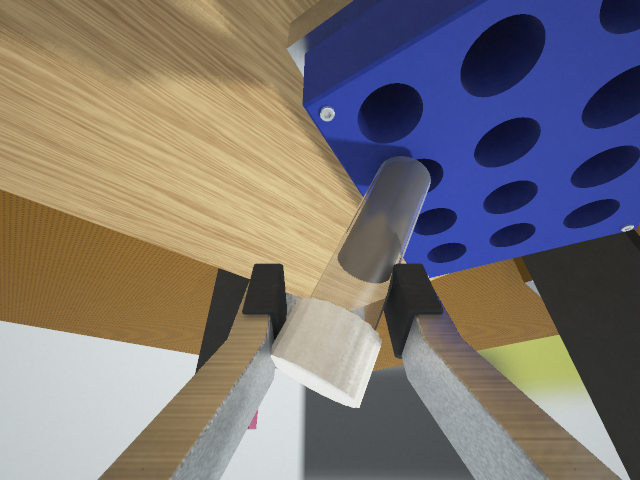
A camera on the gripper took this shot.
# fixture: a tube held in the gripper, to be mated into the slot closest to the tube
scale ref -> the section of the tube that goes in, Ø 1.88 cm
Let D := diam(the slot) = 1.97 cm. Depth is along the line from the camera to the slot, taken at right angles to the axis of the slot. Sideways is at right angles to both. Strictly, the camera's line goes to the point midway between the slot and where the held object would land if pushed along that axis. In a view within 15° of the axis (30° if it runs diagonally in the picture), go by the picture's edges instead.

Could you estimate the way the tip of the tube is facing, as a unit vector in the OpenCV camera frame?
[0.44, -0.74, 0.51]
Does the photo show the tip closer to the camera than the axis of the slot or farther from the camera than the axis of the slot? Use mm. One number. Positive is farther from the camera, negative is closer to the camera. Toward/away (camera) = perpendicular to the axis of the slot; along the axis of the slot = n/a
-7.1
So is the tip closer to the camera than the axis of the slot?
yes
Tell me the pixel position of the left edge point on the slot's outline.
(390, 187)
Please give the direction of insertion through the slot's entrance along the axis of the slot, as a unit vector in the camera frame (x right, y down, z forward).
[0.00, -0.82, 0.57]
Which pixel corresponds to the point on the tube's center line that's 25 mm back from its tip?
(381, 225)
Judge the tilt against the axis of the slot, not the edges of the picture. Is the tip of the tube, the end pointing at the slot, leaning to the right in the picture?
Yes
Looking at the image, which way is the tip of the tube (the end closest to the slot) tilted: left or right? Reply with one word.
right
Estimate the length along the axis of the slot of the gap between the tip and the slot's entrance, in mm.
3.9
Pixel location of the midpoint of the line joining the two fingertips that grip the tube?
(336, 288)
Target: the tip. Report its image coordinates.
(404, 177)
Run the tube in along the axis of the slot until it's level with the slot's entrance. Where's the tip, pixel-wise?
(402, 169)
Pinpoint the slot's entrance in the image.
(416, 179)
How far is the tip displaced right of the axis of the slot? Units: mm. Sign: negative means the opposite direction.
-3.8
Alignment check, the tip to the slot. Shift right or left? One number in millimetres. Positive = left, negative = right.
-3.8
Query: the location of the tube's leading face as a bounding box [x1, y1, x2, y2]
[381, 156, 428, 195]
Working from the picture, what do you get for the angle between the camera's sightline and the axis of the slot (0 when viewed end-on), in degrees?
46
